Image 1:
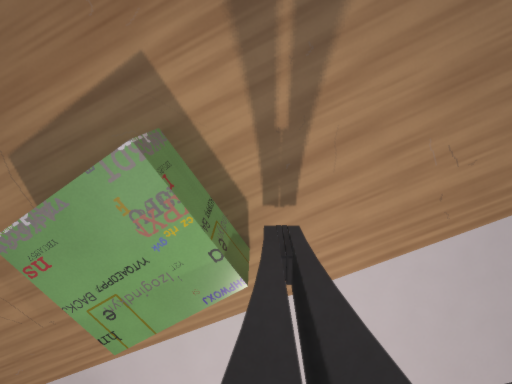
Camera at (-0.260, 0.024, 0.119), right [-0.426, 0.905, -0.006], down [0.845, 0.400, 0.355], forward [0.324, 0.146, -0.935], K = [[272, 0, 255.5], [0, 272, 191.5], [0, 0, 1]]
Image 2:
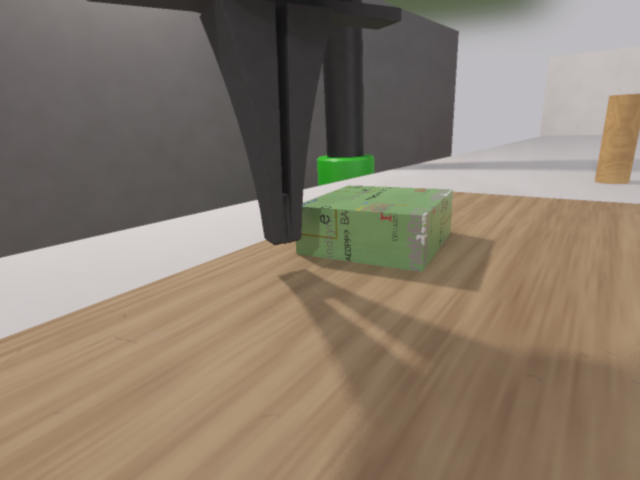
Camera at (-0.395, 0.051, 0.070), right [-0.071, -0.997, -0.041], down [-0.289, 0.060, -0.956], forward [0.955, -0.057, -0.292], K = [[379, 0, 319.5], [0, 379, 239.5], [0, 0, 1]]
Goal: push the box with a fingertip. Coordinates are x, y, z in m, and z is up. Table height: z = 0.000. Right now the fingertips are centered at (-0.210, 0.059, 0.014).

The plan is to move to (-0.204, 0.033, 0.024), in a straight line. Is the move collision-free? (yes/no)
no

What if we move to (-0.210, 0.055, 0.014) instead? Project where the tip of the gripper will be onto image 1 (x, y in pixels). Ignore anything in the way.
(272, 233)

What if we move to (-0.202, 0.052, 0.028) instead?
(257, 262)

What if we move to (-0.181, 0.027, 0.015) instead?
(188, 262)
